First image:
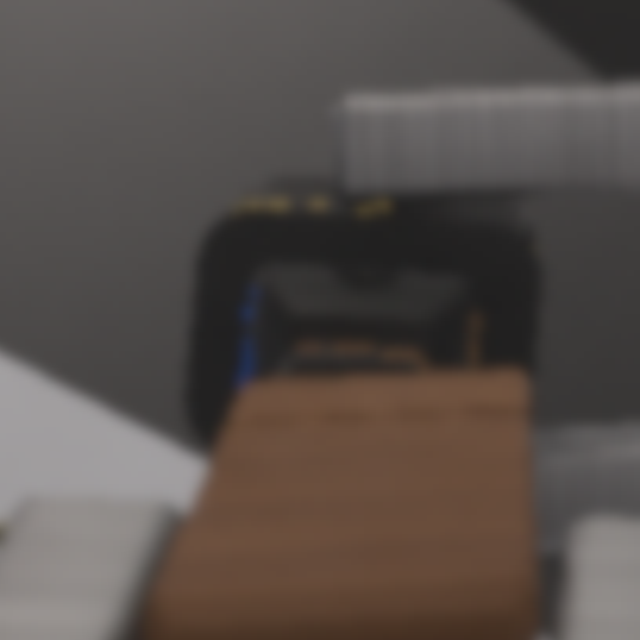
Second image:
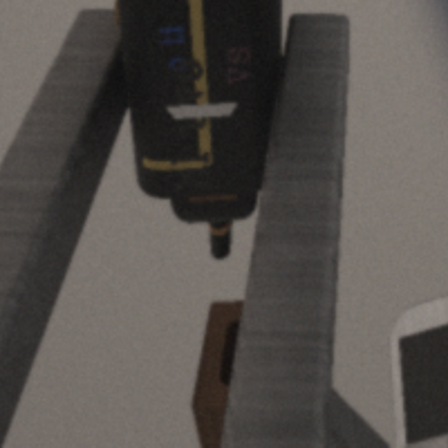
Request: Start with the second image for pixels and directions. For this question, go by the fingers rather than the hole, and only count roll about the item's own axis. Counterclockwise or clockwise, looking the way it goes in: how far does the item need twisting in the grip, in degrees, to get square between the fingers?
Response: clockwise, 6 degrees
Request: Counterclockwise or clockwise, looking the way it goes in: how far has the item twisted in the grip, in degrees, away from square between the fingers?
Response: counterclockwise, 6 degrees
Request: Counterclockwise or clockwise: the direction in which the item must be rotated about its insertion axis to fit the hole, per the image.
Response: clockwise
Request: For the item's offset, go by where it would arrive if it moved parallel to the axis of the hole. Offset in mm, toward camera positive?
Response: -3 mm
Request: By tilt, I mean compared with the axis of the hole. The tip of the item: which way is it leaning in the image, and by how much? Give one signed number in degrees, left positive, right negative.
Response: 4°
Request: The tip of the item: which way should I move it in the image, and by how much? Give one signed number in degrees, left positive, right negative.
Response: -4°
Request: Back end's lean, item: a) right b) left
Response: a
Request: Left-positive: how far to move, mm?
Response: 1 mm
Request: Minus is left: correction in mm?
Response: -1 mm
